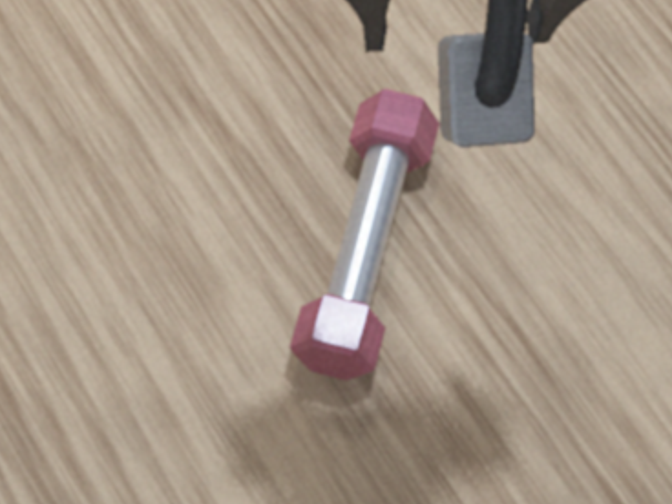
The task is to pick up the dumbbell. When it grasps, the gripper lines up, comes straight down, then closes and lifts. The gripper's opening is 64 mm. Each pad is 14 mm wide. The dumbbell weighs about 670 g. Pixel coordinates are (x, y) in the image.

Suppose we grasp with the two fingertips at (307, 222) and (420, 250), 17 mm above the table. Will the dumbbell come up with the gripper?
Yes
